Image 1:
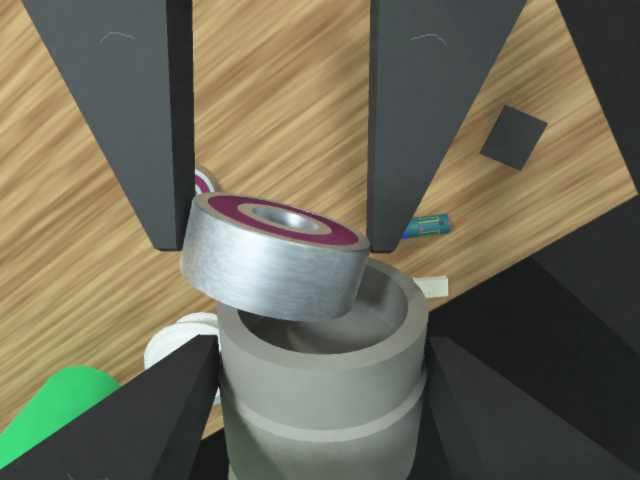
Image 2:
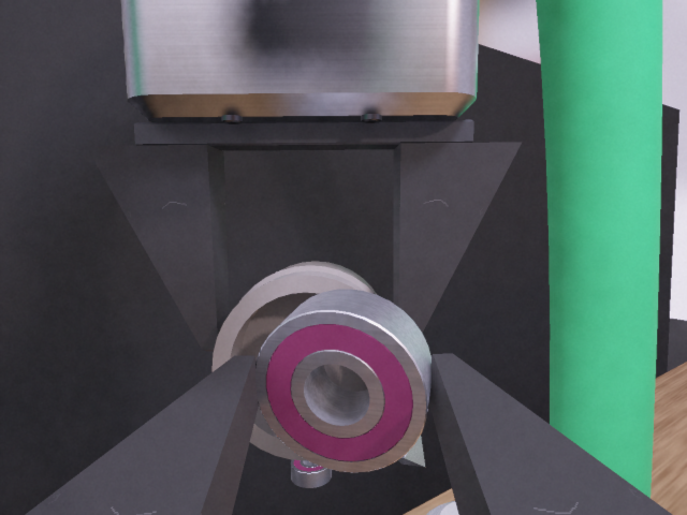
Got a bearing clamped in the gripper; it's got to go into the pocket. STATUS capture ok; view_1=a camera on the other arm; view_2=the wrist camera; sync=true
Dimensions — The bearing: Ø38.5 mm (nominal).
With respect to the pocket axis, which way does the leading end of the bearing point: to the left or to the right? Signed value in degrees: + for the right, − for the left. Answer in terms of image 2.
14
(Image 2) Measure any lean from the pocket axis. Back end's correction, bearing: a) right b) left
a
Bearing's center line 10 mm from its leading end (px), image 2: (341, 385)
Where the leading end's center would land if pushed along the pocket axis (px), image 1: (270, 303)
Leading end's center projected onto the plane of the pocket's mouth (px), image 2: (351, 357)
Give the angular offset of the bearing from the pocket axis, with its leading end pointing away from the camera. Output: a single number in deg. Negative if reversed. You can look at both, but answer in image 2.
-14
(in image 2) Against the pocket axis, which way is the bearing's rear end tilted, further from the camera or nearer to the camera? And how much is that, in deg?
Further, 14°
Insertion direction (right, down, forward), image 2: [0.00, -0.04, 1.00]
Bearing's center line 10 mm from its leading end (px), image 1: (280, 236)
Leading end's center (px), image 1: (269, 279)
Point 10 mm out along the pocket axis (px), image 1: (322, 259)
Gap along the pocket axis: 7 mm
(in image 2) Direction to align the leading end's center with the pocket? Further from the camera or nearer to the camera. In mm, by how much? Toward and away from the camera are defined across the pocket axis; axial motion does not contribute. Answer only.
Further, 4 mm
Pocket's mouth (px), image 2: (305, 368)
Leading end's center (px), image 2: (352, 364)
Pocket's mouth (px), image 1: (322, 297)
